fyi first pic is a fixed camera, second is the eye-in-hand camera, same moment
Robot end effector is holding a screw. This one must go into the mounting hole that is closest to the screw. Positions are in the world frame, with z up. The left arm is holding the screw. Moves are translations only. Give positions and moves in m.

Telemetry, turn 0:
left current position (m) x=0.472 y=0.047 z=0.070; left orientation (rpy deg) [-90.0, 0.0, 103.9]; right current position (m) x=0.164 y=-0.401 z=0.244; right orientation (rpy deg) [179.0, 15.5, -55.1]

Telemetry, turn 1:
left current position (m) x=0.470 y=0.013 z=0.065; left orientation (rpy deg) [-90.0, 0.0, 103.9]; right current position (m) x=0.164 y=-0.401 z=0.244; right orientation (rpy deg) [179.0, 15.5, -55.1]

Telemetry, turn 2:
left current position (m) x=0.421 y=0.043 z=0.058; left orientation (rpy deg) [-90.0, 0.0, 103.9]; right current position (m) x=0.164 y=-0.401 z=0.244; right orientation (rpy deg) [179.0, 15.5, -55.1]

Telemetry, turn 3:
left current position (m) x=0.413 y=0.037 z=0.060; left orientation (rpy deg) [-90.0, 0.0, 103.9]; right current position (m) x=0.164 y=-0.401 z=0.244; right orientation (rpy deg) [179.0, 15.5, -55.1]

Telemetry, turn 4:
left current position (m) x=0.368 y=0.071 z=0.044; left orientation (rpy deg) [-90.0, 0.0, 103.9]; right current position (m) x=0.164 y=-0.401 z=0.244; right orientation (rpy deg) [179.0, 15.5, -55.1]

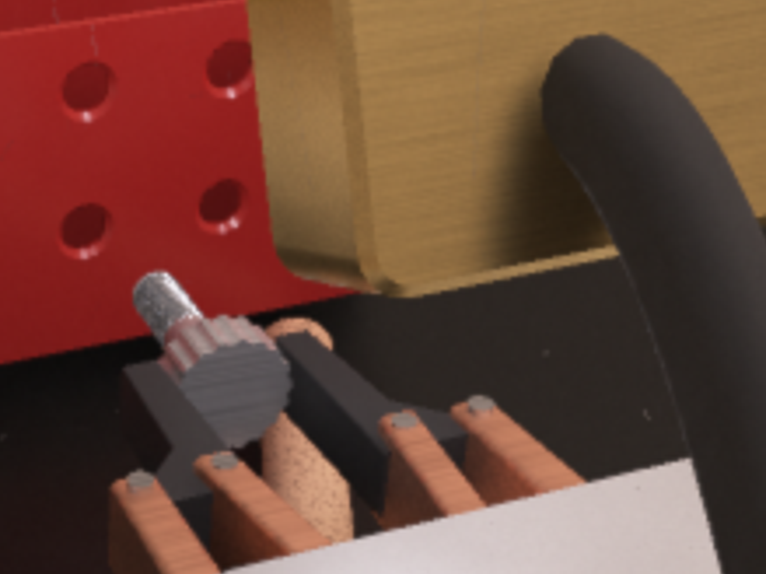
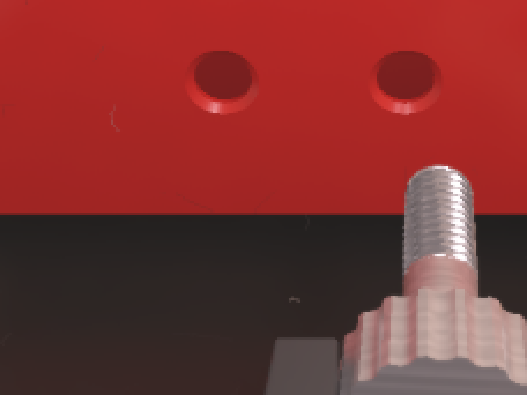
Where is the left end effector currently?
x=0.368 y=0.071 z=0.044
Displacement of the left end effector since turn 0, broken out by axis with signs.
x=-0.104 y=0.024 z=-0.026
